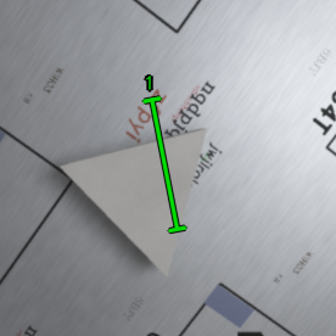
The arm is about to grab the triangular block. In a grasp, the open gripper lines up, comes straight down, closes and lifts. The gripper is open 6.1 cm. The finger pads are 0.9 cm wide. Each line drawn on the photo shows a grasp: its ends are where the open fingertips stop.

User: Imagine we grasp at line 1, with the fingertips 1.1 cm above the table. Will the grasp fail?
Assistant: Yes.
